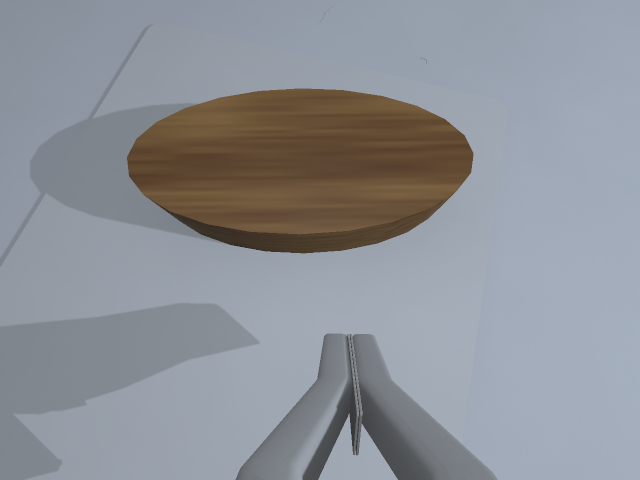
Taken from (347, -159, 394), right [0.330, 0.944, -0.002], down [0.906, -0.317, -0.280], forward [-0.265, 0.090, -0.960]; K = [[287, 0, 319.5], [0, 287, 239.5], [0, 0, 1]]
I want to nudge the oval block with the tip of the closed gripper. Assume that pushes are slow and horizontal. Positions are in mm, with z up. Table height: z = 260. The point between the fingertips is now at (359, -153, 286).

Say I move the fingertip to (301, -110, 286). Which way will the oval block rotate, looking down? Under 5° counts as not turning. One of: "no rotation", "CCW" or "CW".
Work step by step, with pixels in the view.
The push goes from (348, 352) to (396, 177).
In the view, it goes mostly up.
The center of mass is at (302, 174). Projected to the push's height, it's at (301, 161).
The push's line passes right of the center of mass.
Pushing up, right of the center of mass, turns it counterclockwise.
Answer: CCW

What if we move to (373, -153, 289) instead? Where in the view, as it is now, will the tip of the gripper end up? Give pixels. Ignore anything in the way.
(364, 396)
